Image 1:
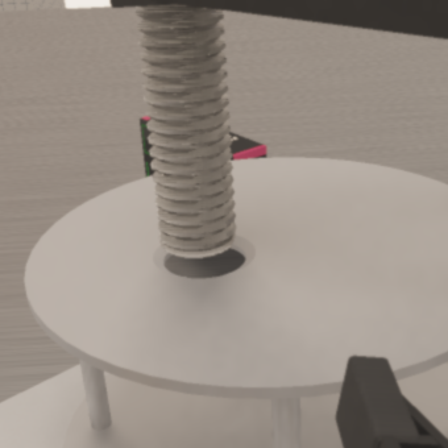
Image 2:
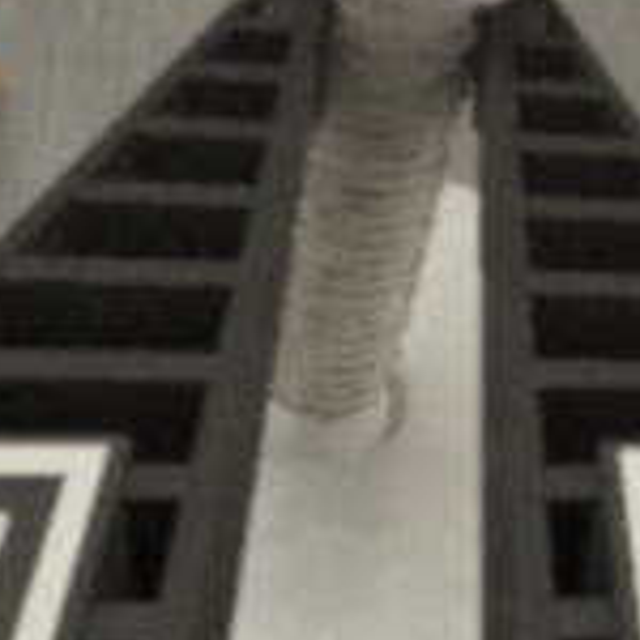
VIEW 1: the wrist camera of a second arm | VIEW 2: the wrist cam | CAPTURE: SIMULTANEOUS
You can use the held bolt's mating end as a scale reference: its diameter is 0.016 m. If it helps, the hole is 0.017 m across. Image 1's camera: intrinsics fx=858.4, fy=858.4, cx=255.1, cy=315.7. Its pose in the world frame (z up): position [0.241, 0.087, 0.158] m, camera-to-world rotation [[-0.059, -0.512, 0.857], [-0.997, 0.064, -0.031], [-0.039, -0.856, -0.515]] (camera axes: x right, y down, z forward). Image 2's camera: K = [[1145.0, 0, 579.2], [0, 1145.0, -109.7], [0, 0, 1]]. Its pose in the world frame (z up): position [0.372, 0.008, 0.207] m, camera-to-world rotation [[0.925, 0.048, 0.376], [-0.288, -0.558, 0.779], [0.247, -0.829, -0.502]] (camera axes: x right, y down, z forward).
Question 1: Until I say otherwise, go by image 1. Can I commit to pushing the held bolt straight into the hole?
No. Shift the held bolt 1 mm right. Then guide it straight in.
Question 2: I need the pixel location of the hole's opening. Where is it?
[204, 253]
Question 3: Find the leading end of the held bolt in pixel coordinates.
[198, 241]
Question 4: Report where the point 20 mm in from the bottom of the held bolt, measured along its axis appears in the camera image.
[190, 146]
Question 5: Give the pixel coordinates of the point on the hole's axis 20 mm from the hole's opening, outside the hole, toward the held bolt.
[197, 160]
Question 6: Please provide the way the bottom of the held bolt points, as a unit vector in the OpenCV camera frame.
[0.04, 0.86, 0.51]
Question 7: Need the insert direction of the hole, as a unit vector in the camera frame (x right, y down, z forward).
[0.04, 0.86, 0.51]
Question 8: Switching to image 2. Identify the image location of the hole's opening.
[322, 392]
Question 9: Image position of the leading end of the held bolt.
[327, 370]
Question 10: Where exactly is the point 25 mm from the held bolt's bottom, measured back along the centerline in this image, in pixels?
[358, 228]
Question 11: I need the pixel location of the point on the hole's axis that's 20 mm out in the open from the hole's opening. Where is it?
[346, 283]
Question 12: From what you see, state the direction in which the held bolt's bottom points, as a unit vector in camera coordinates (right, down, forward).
[-0.25, 0.83, 0.50]
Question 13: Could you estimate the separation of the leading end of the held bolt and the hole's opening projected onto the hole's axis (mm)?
3
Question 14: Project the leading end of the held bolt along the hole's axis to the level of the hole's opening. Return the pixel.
[324, 384]
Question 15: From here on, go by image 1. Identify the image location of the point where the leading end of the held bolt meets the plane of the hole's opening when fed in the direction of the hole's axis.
[199, 253]
